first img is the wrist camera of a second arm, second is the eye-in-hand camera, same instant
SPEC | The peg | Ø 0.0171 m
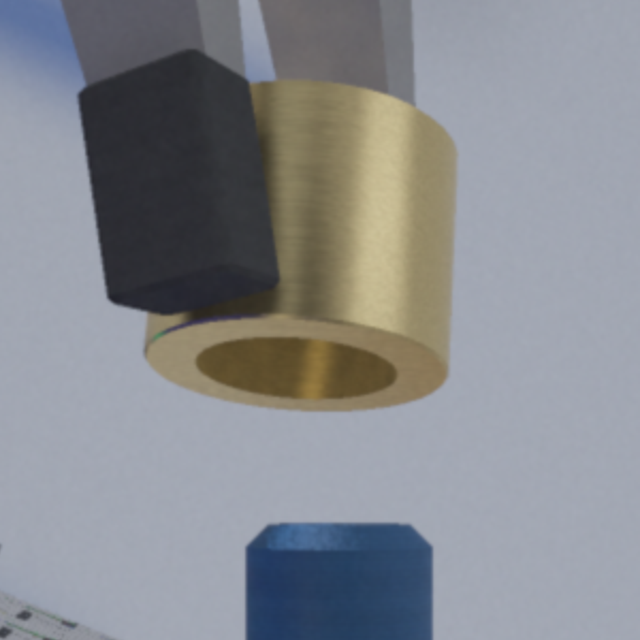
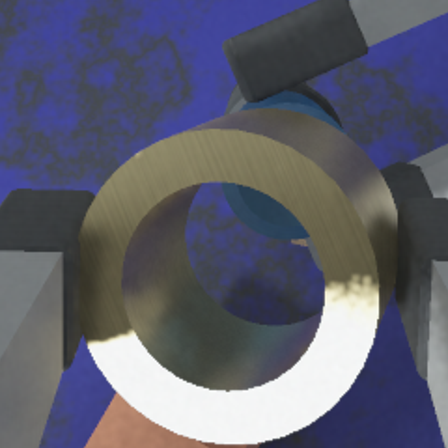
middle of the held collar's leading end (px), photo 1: (296, 370)
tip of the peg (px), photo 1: (339, 524)
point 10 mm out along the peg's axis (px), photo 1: (339, 414)
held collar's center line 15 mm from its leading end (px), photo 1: (306, 222)
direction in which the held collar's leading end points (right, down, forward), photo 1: [-0.06, 0.98, -0.21]
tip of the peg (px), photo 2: (289, 173)
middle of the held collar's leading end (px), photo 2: (269, 238)
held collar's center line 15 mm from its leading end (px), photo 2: (238, 269)
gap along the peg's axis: 1.44 cm
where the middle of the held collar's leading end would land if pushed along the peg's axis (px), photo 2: (267, 218)
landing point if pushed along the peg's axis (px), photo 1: (296, 522)

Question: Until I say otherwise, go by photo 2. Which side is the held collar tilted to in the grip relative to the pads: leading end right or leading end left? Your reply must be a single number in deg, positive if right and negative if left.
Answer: 12.5

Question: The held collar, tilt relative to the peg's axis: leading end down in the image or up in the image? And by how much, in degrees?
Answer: 1.8 degrees up

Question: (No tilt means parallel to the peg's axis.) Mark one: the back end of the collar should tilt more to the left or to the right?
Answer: right

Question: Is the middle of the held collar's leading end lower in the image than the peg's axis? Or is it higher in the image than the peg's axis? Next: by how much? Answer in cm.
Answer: 0.55 cm lower

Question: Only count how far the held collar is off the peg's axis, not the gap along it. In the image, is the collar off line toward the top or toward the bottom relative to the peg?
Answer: Toward the bottom

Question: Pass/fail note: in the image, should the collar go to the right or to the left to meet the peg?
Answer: To the right

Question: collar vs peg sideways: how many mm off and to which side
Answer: 2.6 mm, left

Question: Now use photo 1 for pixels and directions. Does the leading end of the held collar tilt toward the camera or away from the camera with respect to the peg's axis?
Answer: toward

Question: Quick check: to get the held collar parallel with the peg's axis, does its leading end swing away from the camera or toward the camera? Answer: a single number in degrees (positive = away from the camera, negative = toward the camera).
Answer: 12.2
